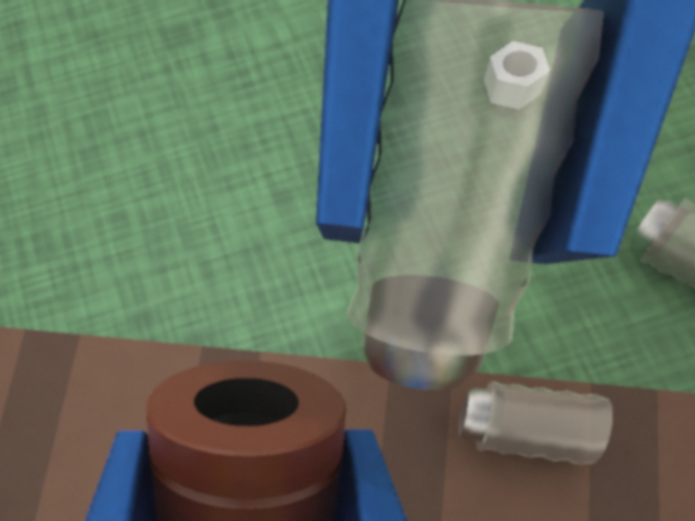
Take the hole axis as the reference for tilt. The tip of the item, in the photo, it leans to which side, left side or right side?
left
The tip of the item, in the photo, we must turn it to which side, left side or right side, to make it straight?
right
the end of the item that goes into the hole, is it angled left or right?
left
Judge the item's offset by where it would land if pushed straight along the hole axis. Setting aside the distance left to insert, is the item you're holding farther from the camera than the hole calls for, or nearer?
Nearer
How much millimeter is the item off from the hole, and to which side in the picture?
20.6 mm to the right
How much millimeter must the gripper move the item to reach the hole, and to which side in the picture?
20.6 mm to the left
